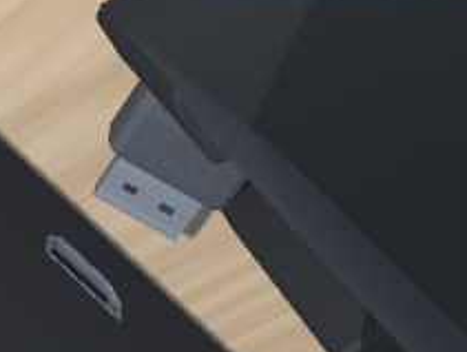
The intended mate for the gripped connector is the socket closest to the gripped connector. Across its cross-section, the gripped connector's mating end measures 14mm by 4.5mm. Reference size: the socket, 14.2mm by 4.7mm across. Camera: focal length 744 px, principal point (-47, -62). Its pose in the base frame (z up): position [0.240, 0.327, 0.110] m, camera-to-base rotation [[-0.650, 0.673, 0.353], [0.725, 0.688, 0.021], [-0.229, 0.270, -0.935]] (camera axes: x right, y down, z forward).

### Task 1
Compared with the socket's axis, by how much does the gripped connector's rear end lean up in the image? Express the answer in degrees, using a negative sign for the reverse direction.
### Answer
14
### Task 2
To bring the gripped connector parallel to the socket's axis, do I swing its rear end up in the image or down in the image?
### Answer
down
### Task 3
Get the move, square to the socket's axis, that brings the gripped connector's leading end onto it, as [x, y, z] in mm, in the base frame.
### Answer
[0.0, -1.0, 8.4]
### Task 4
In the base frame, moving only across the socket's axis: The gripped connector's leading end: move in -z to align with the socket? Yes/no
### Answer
no
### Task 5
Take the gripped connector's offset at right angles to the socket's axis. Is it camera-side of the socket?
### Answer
No.
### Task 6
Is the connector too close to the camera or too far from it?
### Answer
Too far
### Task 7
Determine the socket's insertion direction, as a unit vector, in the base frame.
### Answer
[1.00, 0.00, 0.00]
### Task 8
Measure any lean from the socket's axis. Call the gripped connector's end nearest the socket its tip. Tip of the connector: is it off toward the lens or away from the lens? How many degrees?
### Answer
Away from the lens, 6°
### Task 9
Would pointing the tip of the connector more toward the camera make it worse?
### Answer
No
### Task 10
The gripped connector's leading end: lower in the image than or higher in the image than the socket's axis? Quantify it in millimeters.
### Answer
higher, 3.0 mm
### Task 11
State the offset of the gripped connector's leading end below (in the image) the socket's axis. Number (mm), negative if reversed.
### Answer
-3.0
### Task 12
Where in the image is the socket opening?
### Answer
(84, 273)
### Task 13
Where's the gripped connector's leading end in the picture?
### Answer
(133, 210)
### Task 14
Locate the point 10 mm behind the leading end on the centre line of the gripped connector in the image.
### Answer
(167, 163)
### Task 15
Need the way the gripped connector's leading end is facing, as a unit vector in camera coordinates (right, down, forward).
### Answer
[-0.43, 0.84, 0.33]
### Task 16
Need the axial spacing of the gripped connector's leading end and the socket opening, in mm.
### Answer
9.1 mm
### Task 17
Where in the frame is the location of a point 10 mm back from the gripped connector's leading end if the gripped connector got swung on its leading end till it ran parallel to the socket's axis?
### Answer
(181, 174)
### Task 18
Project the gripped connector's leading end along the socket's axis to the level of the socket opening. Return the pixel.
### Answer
(92, 241)
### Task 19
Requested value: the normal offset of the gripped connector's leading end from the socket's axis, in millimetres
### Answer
8.4 mm
